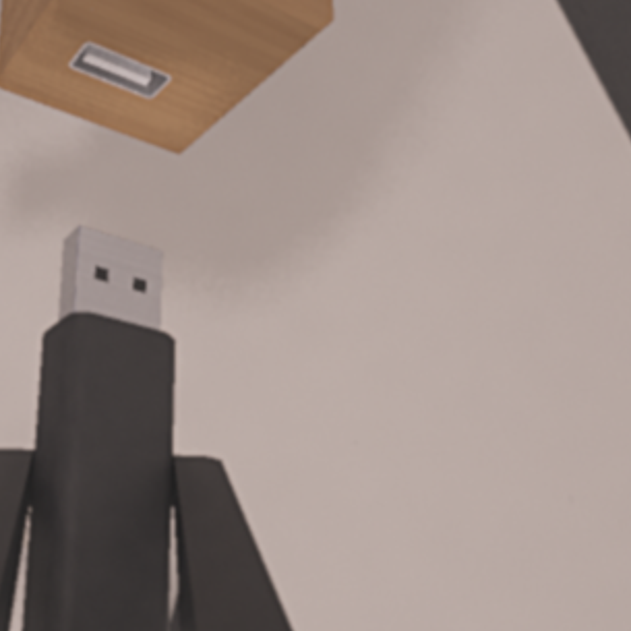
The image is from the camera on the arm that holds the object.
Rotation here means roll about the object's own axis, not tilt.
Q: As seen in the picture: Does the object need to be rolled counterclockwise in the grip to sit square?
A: yes
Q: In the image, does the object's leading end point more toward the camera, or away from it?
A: away
